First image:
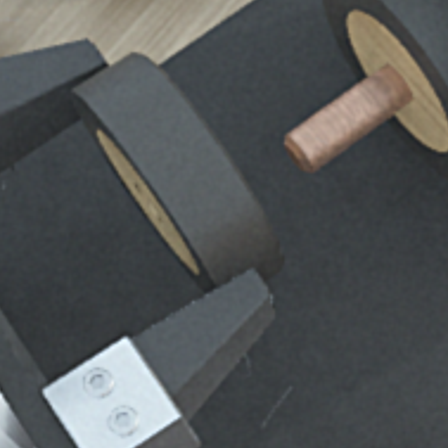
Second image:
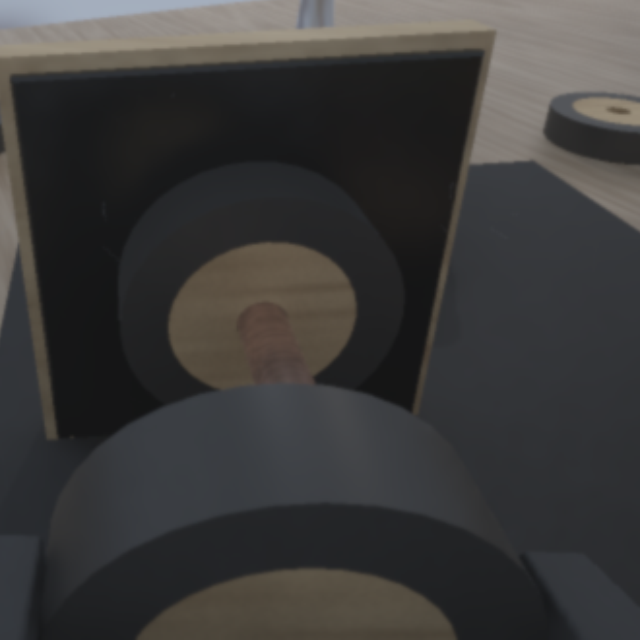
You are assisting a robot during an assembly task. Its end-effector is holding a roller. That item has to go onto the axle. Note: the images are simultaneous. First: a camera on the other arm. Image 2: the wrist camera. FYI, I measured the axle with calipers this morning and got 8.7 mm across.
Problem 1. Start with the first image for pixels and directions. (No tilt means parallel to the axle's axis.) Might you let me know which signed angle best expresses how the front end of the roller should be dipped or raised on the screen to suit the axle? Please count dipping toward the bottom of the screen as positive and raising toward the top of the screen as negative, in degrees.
-2°
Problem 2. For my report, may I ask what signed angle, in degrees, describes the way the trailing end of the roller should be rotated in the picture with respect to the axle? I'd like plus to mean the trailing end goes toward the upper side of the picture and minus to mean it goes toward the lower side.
-2°
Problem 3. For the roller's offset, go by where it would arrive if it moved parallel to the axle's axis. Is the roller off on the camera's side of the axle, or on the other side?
the other side
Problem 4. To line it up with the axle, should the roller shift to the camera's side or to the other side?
the camera's side
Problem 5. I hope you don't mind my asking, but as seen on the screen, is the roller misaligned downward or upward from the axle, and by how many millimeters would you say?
Upward, 8.5 mm
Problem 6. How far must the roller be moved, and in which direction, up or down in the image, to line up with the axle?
8.5 mm down
